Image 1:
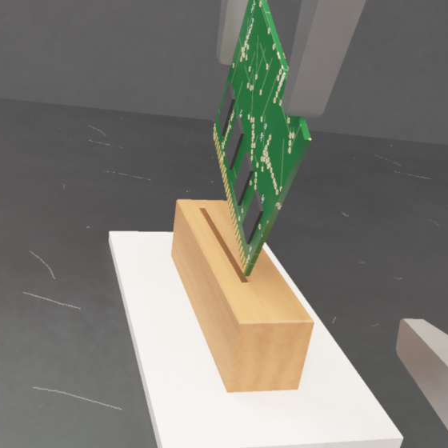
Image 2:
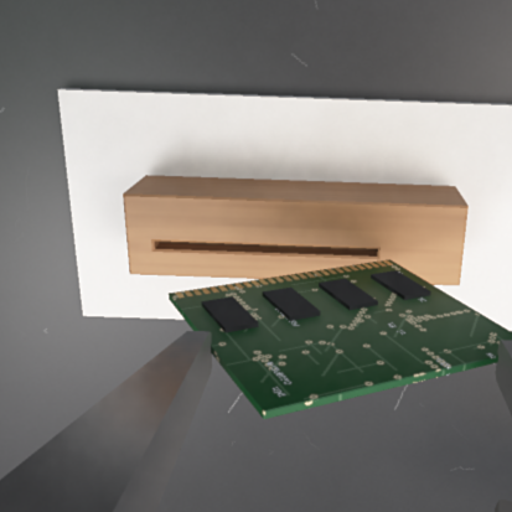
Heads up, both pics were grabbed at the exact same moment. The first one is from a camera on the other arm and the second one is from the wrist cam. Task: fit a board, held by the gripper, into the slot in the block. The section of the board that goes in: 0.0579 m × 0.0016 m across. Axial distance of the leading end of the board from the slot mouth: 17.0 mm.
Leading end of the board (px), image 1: (229, 199)
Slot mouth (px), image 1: (221, 239)
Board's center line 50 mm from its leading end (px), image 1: (274, 69)
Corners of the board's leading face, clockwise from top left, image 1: (212, 134), (217, 134), (248, 274), (243, 274)
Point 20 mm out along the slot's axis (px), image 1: (230, 183)
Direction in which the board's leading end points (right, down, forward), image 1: [-0.15, 0.51, 0.85]
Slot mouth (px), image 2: (265, 249)
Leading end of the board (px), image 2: (286, 277)
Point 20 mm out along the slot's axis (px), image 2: (257, 274)
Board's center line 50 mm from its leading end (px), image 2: (398, 367)
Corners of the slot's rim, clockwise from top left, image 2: (155, 241), (376, 249), (376, 257), (155, 249)
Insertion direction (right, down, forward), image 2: [0.01, -0.40, 0.92]
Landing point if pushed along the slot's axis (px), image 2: (291, 256)
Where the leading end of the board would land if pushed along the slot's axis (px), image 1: (222, 248)

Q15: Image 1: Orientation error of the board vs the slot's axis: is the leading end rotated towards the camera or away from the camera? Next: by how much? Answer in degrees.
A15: Away, 28°

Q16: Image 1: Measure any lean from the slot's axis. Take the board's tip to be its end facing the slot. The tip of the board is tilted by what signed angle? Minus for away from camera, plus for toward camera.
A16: -28°

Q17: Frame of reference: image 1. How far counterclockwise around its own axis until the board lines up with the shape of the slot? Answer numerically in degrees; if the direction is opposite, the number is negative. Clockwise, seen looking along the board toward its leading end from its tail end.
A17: 0

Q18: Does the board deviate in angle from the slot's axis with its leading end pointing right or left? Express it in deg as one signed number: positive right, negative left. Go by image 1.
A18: -7

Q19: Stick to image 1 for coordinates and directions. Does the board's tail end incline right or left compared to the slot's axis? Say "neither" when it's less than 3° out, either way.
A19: Right

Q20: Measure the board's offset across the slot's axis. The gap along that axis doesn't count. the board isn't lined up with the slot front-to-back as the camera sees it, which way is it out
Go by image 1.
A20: forward, toward the camera
